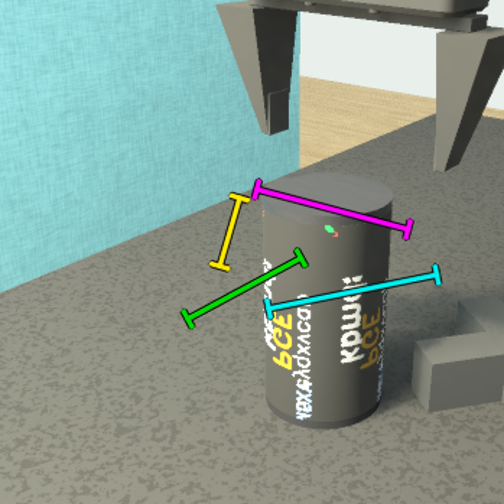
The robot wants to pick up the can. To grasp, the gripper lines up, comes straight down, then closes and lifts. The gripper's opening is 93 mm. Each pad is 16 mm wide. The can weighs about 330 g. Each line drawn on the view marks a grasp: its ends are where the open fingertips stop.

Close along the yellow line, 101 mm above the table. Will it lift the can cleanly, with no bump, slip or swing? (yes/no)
no
